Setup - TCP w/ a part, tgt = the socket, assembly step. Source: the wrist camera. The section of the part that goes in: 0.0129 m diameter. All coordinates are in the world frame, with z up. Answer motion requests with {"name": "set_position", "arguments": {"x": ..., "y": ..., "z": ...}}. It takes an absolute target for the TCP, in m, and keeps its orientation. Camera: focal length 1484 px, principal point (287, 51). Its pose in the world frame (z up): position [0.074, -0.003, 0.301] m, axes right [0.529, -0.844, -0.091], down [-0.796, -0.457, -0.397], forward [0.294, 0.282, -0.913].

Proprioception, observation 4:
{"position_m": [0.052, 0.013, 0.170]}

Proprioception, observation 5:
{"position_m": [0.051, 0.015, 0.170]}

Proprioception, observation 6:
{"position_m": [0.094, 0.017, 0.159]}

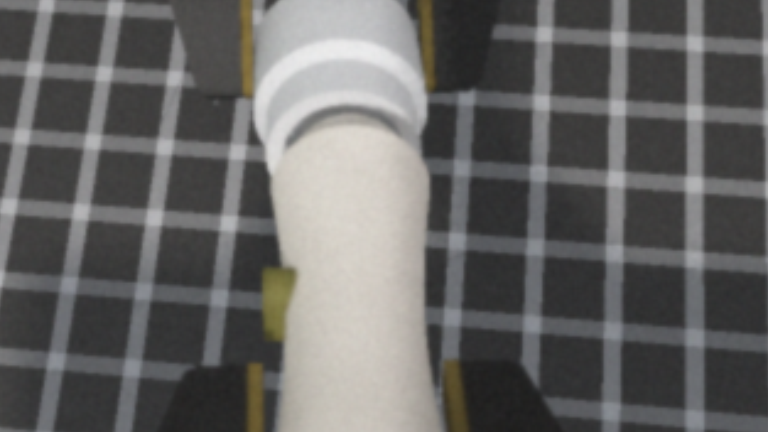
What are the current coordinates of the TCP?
[0.094, 0.017, 0.159]
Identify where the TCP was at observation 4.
[0.052, 0.013, 0.170]
